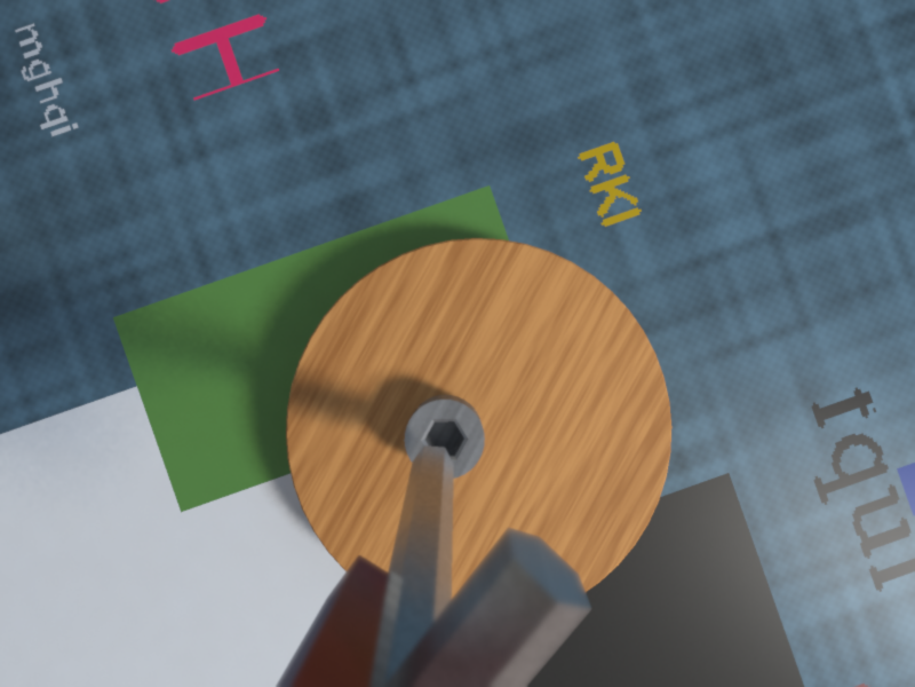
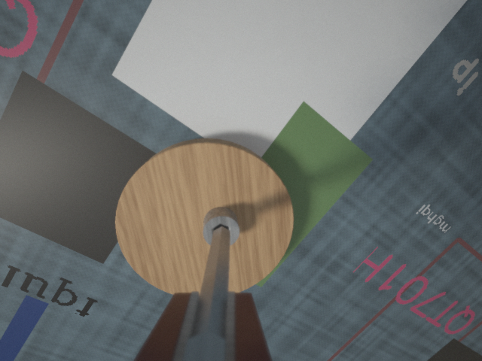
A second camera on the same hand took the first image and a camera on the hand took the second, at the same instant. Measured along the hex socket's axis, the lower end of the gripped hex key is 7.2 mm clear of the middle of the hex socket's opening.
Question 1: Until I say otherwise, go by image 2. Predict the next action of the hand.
Swing the gripped hex key's rear end 5° right and 9° farther from the camera, pivoting on its tip. Roll it 6° counterclockwise, as seen from its rear end. Move the gripped hex key 3.4 mm farther from the camera. Then push it straight in.
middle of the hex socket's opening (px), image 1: (444, 439)
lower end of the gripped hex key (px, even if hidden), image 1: (433, 462)
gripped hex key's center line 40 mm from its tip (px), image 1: (414, 623)
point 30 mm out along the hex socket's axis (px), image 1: (439, 481)
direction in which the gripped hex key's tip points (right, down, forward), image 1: [0.00, -0.17, 0.99]
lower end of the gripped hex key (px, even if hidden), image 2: (222, 234)
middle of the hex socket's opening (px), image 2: (221, 232)
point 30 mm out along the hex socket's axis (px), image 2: (226, 285)
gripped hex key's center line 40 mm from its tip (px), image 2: (212, 309)
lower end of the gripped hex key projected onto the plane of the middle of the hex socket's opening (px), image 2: (221, 225)
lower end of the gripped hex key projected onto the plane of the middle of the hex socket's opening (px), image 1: (434, 453)
